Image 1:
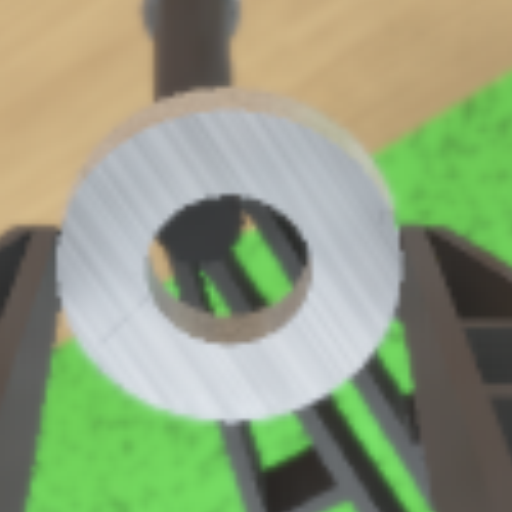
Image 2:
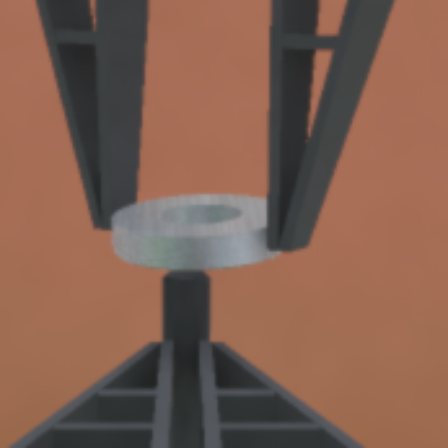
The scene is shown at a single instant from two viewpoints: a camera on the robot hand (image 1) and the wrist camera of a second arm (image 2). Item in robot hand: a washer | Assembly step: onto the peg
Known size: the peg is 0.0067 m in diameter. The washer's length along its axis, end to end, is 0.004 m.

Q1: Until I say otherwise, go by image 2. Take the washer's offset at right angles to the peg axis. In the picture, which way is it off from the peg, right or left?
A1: right

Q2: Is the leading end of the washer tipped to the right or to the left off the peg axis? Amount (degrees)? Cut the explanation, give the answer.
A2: 2 degrees right

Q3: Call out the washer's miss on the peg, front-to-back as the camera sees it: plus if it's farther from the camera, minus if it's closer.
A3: -0.7 mm

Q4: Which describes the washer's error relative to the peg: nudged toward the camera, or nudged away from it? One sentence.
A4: It's nudged toward the camera.

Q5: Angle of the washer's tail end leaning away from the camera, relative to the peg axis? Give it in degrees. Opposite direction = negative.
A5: 0

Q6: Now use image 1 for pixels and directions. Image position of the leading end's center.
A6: (229, 243)

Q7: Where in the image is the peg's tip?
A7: (198, 226)

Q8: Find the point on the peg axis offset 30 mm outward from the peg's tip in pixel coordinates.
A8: (205, 423)

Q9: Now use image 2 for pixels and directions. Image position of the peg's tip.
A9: (186, 273)

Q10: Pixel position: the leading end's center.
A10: (201, 246)

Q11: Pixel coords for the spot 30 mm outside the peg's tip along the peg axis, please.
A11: (186, 46)

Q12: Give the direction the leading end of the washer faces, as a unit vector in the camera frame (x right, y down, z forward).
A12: [0.04, 0.93, 0.37]

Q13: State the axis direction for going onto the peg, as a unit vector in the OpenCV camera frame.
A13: [0.00, 0.93, 0.36]

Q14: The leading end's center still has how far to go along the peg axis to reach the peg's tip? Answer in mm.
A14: 4.1 mm

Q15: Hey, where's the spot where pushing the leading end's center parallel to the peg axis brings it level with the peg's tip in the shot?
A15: (201, 275)

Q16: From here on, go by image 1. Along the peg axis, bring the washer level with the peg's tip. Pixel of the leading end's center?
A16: (227, 220)

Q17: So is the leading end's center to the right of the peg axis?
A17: Yes
